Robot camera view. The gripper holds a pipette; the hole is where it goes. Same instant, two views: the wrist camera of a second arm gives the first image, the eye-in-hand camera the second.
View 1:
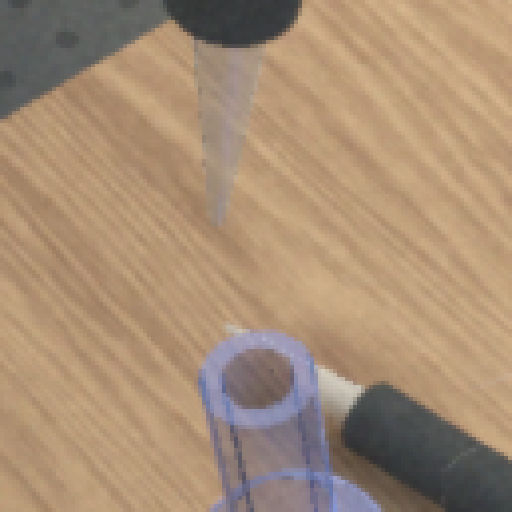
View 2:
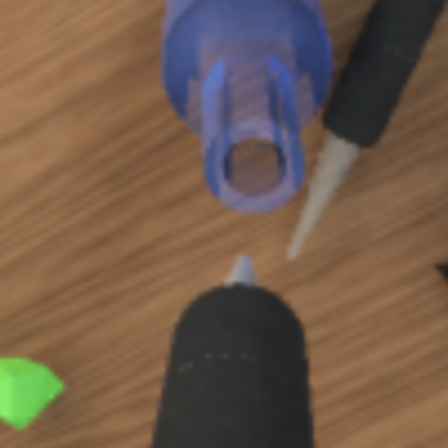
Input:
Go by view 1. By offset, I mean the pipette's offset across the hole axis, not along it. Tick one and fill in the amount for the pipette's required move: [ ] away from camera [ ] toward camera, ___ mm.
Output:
Toward camera, 2.4 mm
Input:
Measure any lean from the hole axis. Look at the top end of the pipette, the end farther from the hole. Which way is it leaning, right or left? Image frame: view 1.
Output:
Right
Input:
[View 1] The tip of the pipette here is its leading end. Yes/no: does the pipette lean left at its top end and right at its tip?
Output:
no
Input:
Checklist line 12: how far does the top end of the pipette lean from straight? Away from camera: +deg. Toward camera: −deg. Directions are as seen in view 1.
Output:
2°
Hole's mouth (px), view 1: (257, 378)
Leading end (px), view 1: (217, 221)
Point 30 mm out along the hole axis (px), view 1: (231, 241)
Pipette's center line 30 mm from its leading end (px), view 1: (229, 43)
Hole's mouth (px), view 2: (254, 166)
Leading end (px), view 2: (244, 261)
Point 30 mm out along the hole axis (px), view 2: (261, 248)
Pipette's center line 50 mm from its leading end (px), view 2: (236, 390)
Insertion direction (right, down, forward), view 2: [0.02, -0.32, 0.95]
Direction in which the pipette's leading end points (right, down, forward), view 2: [0.06, -0.16, 0.99]
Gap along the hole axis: 31.4 mm
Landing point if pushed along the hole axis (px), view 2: (239, 174)
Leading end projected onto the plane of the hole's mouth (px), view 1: (245, 365)
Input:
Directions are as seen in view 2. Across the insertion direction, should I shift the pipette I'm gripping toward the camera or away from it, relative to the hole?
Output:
I should shift it toward the camera.
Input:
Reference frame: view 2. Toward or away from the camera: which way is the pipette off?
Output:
Away from the camera
